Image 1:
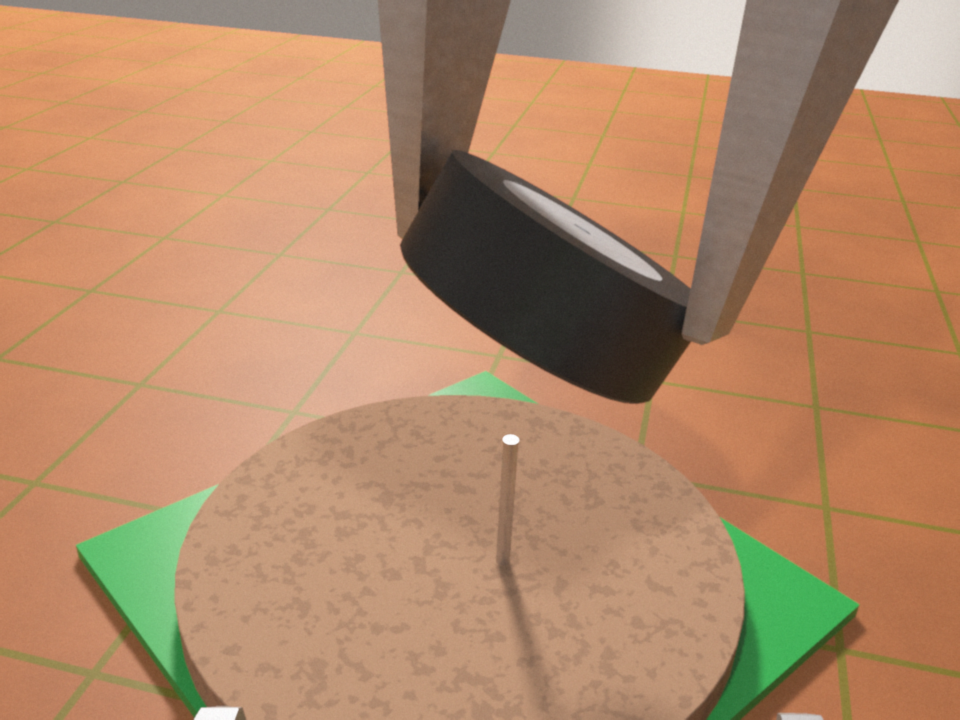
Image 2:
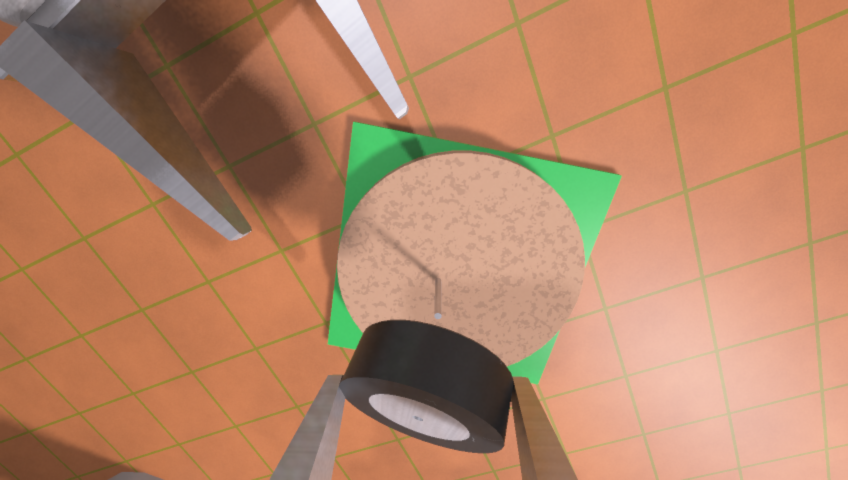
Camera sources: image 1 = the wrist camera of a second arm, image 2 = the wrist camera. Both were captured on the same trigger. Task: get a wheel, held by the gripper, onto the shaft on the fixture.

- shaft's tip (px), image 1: (510,439)
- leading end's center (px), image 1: (526,319)
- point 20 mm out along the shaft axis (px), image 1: (516,351)
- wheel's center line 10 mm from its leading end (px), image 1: (555,273)
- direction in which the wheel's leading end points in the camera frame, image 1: [-0.51, 0.82, 0.27]
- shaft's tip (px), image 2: (437,316)
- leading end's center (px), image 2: (434,361)
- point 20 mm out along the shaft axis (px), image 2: (437,347)
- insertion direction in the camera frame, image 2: [0.06, -0.37, 0.93]
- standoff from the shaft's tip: 26.6 mm
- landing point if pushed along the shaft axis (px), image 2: (435,318)
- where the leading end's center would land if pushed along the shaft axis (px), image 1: (517,439)
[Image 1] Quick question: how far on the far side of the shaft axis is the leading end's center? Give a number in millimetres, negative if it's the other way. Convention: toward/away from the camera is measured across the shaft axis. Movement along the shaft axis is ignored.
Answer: 0.3
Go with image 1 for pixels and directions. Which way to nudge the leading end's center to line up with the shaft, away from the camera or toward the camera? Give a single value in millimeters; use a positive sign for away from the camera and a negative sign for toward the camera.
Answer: -0.3
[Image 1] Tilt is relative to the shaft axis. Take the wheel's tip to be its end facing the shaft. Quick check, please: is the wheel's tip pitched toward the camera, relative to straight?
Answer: Yes
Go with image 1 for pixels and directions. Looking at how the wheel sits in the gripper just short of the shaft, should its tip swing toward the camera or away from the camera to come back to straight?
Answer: Its tip should swing 14° away from the camera.
